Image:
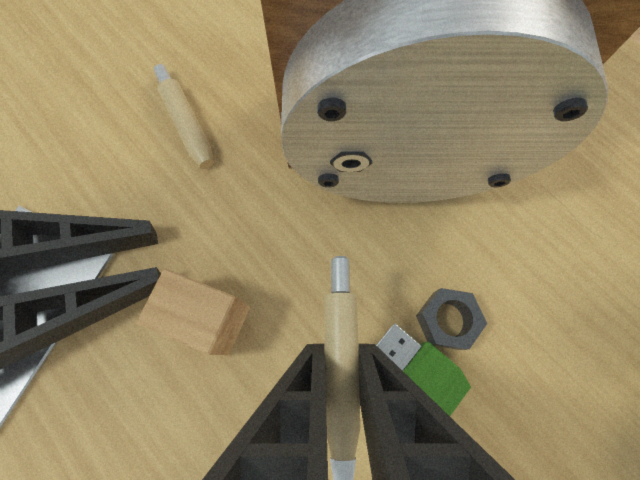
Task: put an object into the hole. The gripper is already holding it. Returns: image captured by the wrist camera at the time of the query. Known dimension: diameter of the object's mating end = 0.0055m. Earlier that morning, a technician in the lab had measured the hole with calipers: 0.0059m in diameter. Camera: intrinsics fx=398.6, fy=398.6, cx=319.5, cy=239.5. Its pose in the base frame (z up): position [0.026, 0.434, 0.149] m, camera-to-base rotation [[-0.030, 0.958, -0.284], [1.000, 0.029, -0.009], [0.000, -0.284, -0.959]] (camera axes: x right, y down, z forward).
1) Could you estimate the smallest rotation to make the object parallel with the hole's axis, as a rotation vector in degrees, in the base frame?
[0, 0, 0]

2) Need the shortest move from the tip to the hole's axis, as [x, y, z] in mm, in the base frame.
[-0.1, 3.6, 3.1]

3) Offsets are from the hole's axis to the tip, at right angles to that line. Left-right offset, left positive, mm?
3.8 mm

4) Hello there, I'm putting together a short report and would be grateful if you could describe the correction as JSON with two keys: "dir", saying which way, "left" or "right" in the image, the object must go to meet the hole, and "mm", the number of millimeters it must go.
{"dir": "right", "mm": 3.8}

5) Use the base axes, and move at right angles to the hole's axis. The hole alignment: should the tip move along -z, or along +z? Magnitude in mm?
3.1 mm +z

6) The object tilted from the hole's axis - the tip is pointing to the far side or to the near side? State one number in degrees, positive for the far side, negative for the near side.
0

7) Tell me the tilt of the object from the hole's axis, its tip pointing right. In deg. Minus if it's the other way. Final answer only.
0

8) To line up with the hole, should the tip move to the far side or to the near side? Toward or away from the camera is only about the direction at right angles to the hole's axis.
Near side

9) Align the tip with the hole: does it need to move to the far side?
No

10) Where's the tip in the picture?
(340, 257)

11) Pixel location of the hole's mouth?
(351, 163)

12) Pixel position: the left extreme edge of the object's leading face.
(333, 257)

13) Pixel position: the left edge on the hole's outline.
(341, 164)

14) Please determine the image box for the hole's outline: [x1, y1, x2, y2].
[341, 159, 361, 168]

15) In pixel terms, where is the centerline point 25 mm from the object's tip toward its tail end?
(341, 347)

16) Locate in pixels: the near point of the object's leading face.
(339, 255)

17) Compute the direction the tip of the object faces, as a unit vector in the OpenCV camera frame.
[0.00, -0.96, 0.28]

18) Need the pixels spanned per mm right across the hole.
3.3

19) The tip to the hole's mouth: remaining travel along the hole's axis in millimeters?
28.4 mm

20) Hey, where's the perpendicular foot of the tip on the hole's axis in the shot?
(353, 254)

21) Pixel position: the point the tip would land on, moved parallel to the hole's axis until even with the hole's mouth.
(338, 168)
